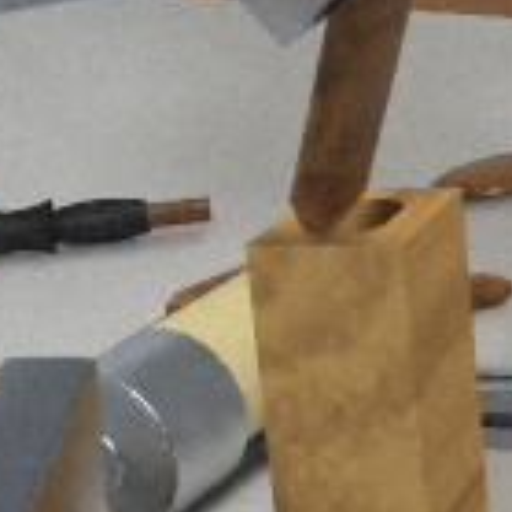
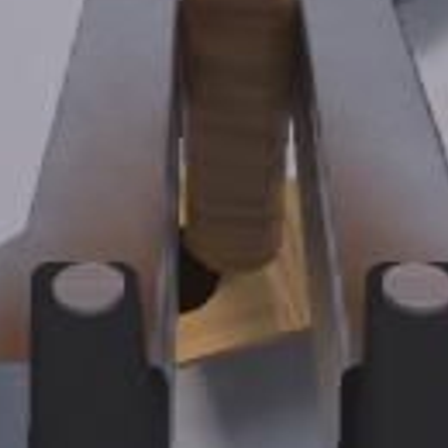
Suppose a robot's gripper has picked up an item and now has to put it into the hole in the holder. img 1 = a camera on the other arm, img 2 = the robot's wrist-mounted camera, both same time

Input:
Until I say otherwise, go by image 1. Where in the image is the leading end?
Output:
(323, 217)
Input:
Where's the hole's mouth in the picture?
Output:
(357, 215)
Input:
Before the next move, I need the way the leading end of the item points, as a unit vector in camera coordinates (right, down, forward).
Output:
[-0.21, 0.77, 0.60]
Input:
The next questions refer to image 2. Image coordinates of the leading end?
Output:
(232, 258)
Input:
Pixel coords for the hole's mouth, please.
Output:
(159, 275)
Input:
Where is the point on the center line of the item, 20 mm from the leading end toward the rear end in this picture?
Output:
(235, 162)
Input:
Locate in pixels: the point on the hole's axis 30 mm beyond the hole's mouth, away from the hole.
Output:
(76, 277)
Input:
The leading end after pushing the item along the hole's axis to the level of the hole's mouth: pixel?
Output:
(237, 258)
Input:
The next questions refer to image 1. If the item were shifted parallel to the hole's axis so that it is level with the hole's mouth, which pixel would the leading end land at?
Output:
(325, 238)
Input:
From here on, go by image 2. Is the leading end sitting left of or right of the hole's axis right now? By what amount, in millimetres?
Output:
9 mm right
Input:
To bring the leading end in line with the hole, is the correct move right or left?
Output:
Left
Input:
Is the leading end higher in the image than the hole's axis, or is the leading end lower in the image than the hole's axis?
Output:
Higher
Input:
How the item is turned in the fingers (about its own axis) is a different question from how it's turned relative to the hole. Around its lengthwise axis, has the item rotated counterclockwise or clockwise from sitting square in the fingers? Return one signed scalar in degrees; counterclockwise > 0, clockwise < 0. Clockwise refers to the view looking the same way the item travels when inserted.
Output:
-7
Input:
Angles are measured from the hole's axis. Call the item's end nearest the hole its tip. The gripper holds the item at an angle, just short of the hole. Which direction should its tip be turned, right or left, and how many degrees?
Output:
Right, 12 degrees
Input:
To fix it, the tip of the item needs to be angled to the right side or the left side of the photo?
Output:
It needs to be angled to the right side.
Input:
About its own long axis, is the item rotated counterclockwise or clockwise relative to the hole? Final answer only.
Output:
Clockwise
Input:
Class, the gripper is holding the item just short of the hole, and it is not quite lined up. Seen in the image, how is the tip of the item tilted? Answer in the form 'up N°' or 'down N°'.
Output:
down 28°
